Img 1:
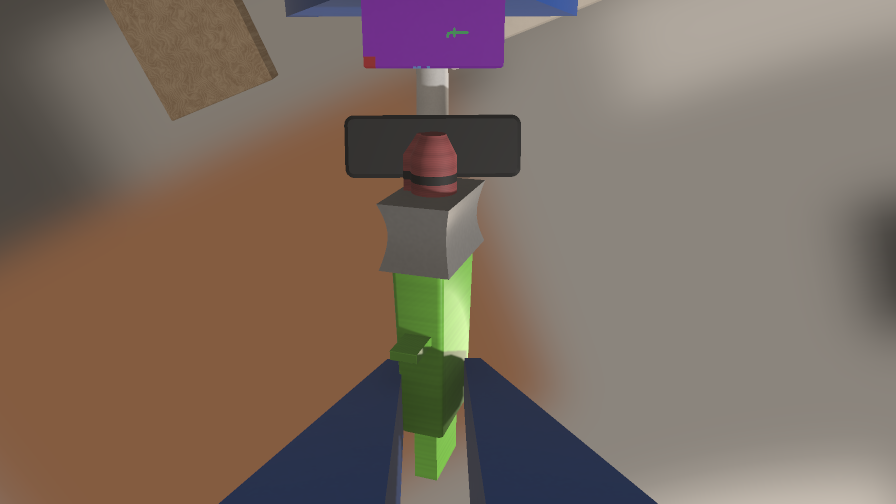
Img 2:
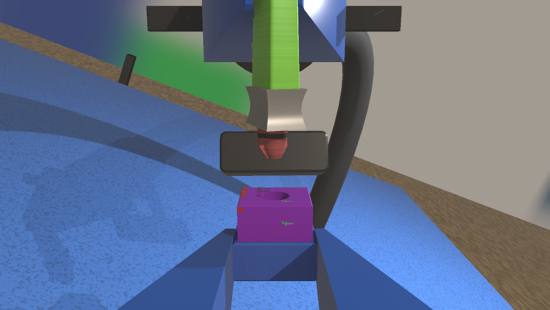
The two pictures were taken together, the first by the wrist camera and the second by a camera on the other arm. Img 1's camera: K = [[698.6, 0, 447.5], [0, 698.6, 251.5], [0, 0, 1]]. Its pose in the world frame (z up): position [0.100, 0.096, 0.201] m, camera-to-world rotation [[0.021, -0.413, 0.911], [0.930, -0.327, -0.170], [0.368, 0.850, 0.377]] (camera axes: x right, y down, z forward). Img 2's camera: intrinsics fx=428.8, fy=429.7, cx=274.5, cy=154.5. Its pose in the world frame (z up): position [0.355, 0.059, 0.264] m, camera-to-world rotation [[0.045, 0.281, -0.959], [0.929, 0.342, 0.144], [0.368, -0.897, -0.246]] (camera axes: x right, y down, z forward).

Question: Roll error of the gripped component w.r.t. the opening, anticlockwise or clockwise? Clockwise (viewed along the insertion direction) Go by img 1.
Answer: Anticlockwise
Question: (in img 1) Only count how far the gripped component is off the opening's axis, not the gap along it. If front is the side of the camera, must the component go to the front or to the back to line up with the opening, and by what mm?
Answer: To the back, 5.0 mm.
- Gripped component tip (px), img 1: [433, 133]
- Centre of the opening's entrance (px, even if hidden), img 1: [433, 63]
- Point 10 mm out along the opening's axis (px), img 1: [434, 120]
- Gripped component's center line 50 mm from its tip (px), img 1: [435, 383]
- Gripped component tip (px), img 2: [274, 157]
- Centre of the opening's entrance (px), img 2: [274, 195]
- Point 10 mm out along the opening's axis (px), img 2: [274, 165]
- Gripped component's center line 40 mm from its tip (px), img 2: [274, 30]
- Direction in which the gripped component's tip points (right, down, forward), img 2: [0.00, 0.98, 0.21]
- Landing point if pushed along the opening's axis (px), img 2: [274, 191]
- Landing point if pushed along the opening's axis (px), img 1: [432, 65]
